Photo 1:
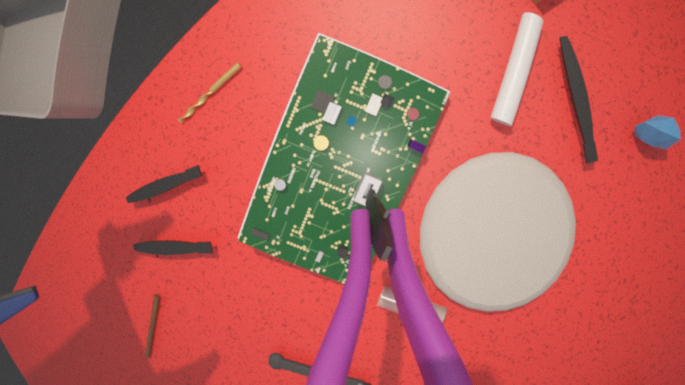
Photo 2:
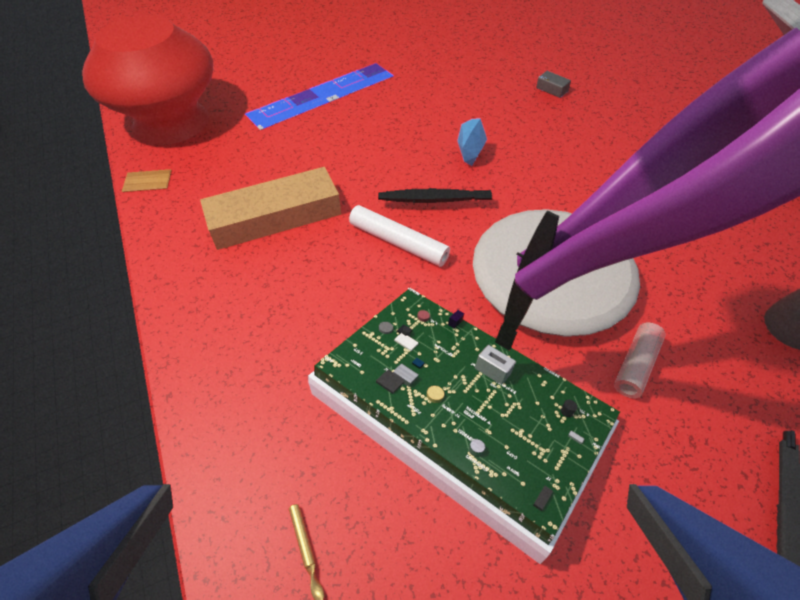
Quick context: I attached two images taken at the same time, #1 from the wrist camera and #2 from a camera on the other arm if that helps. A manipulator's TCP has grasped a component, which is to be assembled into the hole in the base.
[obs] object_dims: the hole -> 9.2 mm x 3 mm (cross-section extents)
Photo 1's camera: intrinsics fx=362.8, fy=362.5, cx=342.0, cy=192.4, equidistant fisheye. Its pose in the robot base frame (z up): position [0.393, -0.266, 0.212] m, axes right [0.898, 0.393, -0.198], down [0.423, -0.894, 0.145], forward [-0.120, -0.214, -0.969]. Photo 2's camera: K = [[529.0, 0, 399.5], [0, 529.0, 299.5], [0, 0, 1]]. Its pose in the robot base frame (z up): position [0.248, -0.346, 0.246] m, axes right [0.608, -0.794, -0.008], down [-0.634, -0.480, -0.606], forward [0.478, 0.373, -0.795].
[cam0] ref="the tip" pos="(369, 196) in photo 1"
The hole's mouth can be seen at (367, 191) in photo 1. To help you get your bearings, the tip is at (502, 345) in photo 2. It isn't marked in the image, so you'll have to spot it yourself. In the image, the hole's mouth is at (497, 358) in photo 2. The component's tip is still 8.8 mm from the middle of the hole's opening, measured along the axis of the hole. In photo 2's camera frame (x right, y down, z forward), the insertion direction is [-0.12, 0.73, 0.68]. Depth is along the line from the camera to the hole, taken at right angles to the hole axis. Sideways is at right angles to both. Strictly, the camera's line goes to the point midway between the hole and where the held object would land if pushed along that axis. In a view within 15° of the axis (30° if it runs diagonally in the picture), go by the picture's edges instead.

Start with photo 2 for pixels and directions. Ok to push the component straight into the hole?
Yes. It's lined up and straight, so guide it straight in.

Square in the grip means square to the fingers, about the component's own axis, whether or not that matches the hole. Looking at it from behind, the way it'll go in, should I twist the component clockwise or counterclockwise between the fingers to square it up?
counterclockwise
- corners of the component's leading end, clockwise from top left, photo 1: (371, 188), (374, 189), (368, 203), (365, 202)
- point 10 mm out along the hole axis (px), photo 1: (369, 195)
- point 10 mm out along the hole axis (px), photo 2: (502, 344)
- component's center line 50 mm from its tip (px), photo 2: (533, 265)
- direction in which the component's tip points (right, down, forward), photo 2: [-0.12, 0.73, 0.68]
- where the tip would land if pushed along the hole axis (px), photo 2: (498, 357)
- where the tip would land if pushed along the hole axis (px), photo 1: (368, 192)
